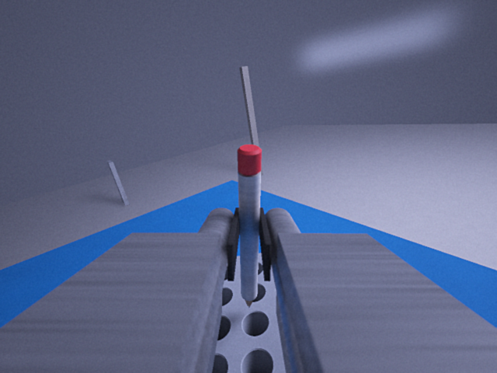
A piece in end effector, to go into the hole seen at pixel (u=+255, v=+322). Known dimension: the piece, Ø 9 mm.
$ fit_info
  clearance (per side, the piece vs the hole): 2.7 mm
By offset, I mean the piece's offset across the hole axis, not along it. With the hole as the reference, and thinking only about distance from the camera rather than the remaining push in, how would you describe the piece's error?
Further from the camera than the target
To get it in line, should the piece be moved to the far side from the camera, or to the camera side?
To the camera side, 7 mm.
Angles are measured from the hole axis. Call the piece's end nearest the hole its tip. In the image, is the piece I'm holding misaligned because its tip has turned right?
No
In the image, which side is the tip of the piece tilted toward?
Left
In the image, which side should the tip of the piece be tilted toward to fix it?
Right
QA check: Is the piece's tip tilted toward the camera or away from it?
The tip is tilted 11° away from the camera.
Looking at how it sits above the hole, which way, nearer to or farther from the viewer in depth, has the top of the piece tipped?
Toward the viewer
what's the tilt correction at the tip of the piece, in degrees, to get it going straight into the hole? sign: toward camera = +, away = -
+11°
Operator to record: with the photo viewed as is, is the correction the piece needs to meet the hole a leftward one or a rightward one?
Rightward
